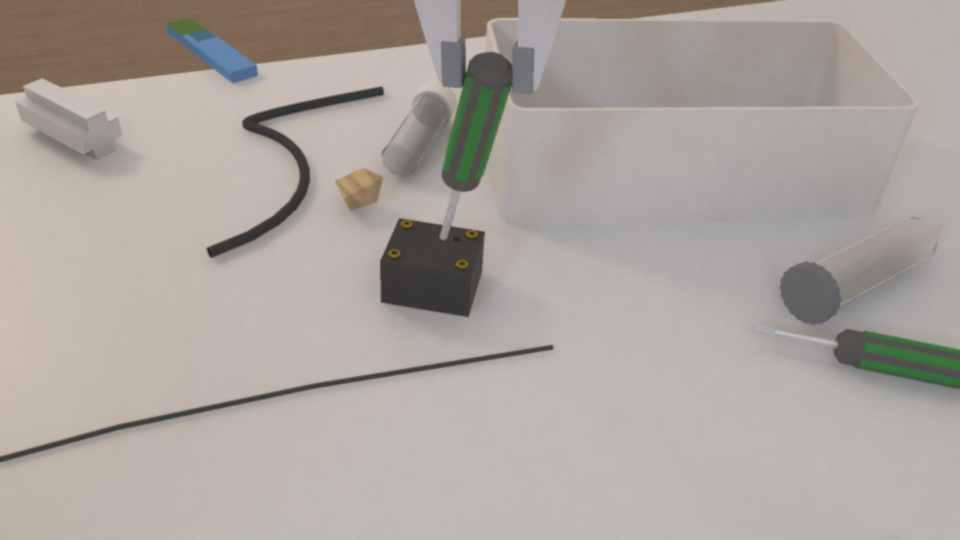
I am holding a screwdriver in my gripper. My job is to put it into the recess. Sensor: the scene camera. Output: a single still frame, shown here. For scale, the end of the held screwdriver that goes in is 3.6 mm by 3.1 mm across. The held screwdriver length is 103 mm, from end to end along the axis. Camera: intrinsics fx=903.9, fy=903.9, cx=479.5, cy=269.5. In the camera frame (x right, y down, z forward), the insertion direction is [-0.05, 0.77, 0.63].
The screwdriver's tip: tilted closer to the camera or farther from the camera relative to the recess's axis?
farther
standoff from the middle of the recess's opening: 19.0 mm
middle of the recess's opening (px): [456, 239]
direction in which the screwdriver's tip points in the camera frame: [-0.20, 0.57, 0.79]
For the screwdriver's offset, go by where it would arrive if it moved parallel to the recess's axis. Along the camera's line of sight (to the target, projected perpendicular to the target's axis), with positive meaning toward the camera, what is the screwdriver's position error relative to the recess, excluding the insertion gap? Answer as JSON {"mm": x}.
{"mm": 23.5}
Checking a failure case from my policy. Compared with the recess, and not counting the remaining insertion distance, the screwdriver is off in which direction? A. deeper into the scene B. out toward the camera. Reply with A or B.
B
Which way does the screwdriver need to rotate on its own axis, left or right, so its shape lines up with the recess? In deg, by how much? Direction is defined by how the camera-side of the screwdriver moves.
Can't tell exactly from this view: probably between 20° left and 31° right. I'd look again from closer, or from another side.
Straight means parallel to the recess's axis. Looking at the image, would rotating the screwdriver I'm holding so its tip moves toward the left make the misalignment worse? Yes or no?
Yes
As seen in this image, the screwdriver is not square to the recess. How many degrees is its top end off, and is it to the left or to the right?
9 degrees, to the right
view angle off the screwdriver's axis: 39°
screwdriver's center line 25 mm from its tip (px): [453, 201]
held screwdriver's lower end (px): [443, 237]
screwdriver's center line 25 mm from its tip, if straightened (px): [445, 190]
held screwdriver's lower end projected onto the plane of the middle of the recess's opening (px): [442, 270]
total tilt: 17°
